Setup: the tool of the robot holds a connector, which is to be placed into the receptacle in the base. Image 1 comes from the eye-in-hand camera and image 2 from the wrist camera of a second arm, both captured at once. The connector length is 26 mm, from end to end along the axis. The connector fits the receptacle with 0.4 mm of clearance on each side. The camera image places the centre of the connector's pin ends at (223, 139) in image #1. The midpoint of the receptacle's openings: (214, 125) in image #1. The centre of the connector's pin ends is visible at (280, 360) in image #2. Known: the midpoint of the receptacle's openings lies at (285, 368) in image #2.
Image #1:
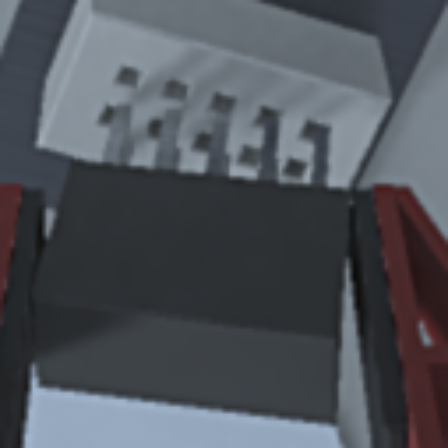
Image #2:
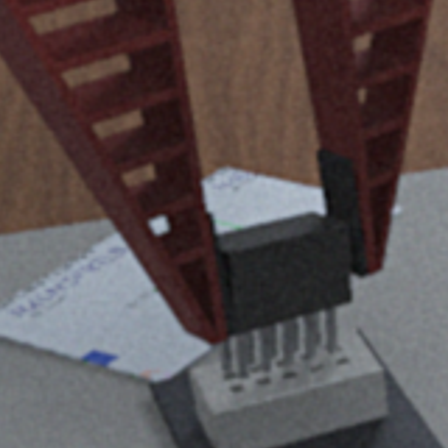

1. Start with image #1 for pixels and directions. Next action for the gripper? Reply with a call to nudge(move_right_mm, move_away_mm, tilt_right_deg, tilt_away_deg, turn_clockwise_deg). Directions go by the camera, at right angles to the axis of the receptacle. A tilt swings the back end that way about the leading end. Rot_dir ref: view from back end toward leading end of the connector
nudge(-0.9, 0.0, 10, -4, 20)
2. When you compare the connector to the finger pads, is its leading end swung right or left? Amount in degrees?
8° right
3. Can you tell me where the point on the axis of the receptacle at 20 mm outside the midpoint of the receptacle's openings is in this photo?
(220, 272)
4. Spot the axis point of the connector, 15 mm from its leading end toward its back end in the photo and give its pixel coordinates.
(202, 257)
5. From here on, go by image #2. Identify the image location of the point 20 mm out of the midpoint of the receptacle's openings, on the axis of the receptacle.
(271, 278)
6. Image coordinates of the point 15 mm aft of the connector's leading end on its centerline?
(276, 287)
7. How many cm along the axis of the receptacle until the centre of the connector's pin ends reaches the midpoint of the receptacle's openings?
0.22 cm
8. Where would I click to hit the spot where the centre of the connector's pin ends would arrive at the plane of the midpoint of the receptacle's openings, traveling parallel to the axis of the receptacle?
(282, 369)
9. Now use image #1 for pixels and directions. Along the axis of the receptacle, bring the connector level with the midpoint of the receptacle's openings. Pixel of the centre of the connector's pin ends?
(222, 124)
